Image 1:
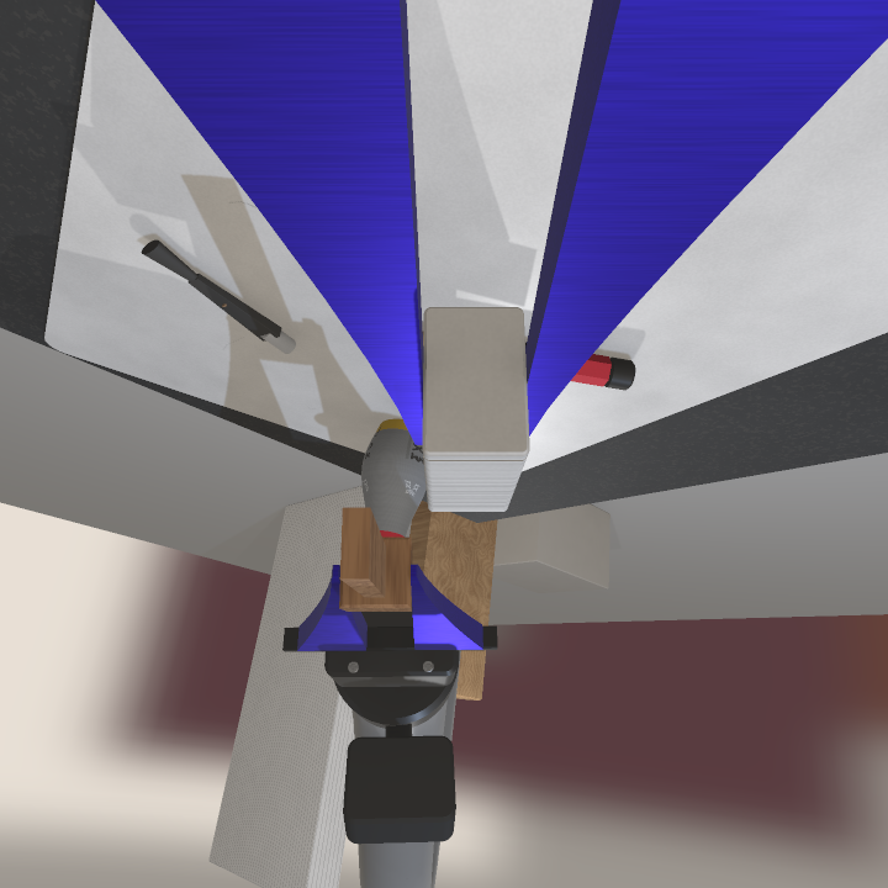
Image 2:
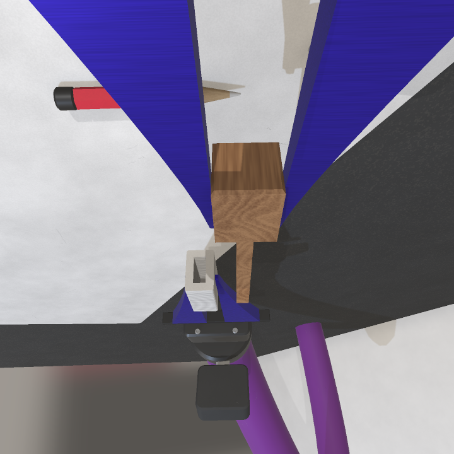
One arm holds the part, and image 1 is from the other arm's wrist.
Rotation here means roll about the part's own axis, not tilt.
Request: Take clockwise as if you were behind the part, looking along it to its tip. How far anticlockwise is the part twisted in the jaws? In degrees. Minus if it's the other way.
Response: 0.0
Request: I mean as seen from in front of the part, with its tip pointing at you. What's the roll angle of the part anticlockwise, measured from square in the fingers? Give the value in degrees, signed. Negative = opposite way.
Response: 0.0
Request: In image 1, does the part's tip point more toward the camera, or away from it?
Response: Toward
